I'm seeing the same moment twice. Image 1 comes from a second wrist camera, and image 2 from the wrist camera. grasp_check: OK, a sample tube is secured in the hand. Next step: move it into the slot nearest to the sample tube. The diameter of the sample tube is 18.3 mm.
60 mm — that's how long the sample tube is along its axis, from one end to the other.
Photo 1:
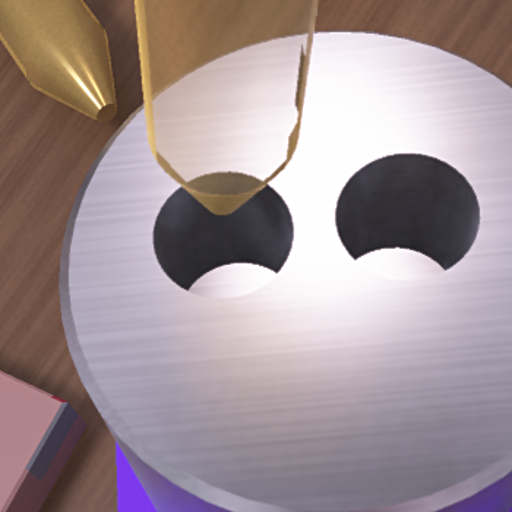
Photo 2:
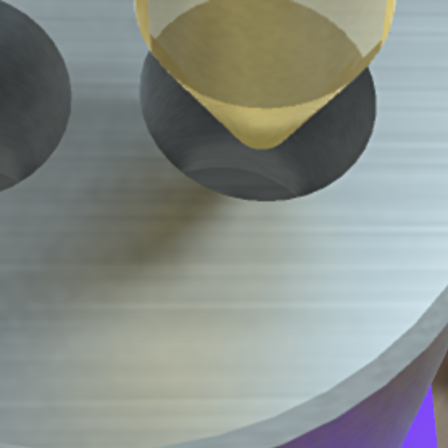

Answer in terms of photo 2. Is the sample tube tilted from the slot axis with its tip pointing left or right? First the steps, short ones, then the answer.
Tip at [261, 123]
10 mm back along its center line: [263, 48]
If it were straight, that would be at [277, 49]
The difference has a component of 13.7 px left
At about 13.71 px/mm, that's 13.7 / 13.71 = 1.0 mm
Its tail end leans asin(1.0 / 10) = 6° that way, so its tip points right
Final answer: Right

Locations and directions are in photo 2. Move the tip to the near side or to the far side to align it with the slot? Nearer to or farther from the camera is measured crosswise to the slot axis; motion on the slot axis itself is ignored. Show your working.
Photo 2: tip at [261, 123], slot at [258, 95]
Photo 1: tip at [221, 200], slot at [223, 233]
Let g be the gap along the axis, d the offset away from photo 2's camera, and s the offset to the right in photo 2
s ≈ 0.7 mm
In photo 2 it looks -2.0 mm out along the axis: 0.55 g + 0.83 d = -2.0
In photo 1 it looks 4.3 mm out along the axis: 0.49 g - 0.82 d + 0.29 s = 4.3
Solving: g = 2.1 mm, d = -3.8 mm
Final answer: Far side

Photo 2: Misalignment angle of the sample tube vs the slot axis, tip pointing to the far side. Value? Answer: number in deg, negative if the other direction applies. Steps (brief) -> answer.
If it were straight, the sample tube would be seen about 33° from end-on
It's seen about 32° from end-on
Its tail end leans 33 - 32 = 1° to the near side, so its tip points to the far side
Final answer: 1
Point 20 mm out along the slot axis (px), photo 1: [207, 149]
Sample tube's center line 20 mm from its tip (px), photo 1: [223, 109]
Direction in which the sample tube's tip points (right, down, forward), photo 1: [-0.01, 0.32, 0.95]
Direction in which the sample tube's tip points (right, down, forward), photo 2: [-0.01, 0.32, 0.95]
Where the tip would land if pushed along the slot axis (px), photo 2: [258, 138]
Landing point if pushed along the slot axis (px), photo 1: [223, 208]

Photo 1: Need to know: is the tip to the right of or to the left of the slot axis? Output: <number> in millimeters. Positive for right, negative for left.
0.6

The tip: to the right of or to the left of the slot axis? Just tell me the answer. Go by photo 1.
Right

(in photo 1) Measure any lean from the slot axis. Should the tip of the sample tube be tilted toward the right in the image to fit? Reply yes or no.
yes
